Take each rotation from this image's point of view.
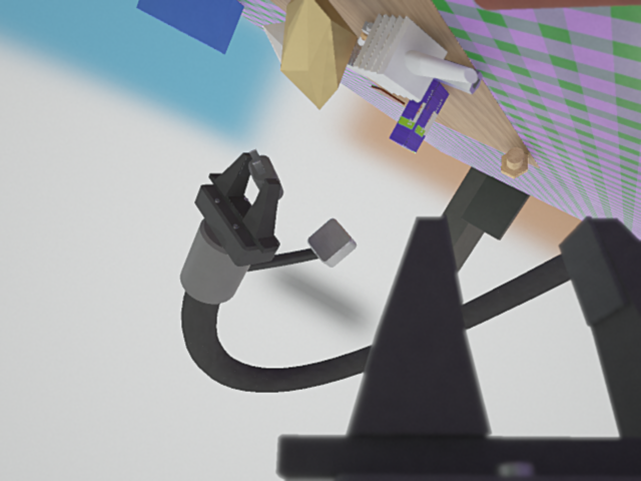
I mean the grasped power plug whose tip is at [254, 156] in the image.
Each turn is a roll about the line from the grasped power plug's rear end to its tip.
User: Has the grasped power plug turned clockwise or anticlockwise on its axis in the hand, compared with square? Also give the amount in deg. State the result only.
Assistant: 16.3° clockwise
